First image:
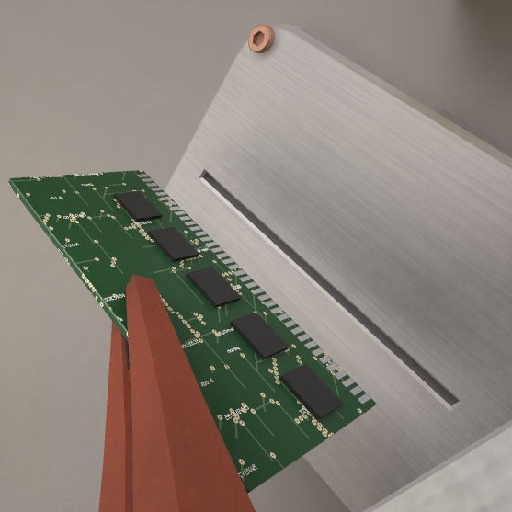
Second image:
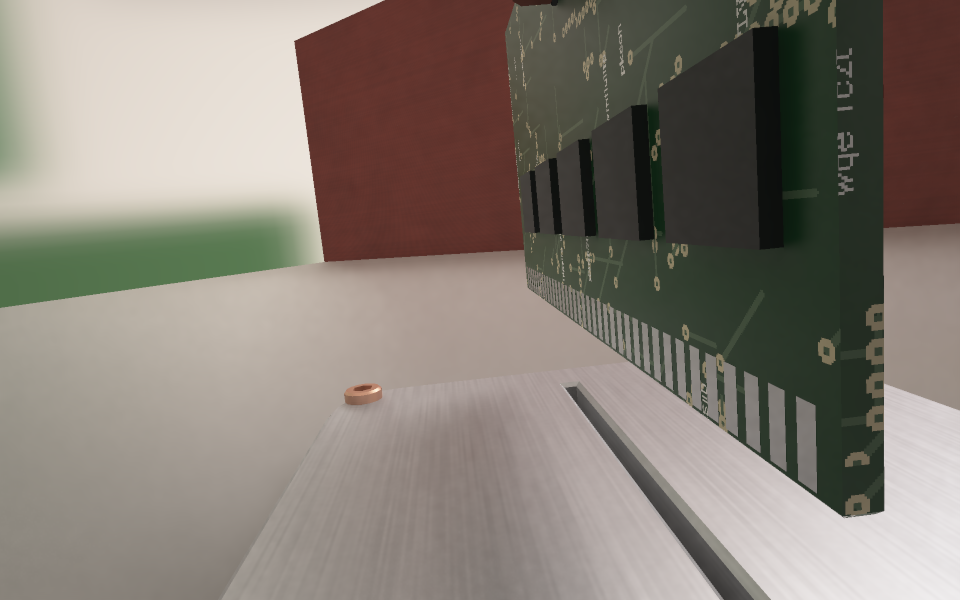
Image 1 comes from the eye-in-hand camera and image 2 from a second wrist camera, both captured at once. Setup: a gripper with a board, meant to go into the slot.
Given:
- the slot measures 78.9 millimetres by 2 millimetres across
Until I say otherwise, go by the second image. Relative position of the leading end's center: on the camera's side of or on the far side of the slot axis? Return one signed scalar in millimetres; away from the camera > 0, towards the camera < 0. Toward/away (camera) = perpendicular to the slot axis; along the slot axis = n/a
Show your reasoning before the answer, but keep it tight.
The second image: leading end at (590, 328), slot at (661, 496)
The first image: leading end at (239, 270), slot at (308, 271)
Let g be the gap along the axis, d the offset away from the second image's camera, and s the offset to the right in the second image
s ≈ -5.9 mm
In the second image it looks 16.5 mm out along the axis: 0.89 g + 0.46 d + 0.03 s = 16.5
In the first image it looks -5.0 mm across the axis (down is positive): -0.97 d - 0.23 s = -5.0
Solving: g = 15.4 mm, d = 6.6 mm
Answer: 6.6

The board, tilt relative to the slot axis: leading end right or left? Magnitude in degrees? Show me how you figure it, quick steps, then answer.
Leading end at (590, 328)
30 mm back along its center line: (567, 29)
If it were straight, that would be at (567, 29)
The difference has a component of 0.0 px right
At about 10.39 px/mm, that's 0.0 / 10.39 = 0.0 mm
Its rear end leans asin(0.0 / 30) = 0° that way
Answer: 0°

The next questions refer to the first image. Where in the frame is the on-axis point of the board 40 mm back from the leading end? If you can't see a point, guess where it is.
(113, 303)

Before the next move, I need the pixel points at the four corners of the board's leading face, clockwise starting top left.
(147, 173), (370, 396), (364, 400), (144, 178)

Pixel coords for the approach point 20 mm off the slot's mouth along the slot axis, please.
(260, 286)

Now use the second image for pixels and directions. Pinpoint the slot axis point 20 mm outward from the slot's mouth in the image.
(649, 289)

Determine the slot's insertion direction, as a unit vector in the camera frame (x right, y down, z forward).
[0.10, 0.99, 0.14]

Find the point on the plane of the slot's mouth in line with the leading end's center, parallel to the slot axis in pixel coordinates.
(600, 466)

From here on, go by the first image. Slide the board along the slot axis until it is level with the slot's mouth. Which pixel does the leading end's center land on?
(276, 260)

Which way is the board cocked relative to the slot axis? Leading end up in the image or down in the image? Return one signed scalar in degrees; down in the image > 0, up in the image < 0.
0
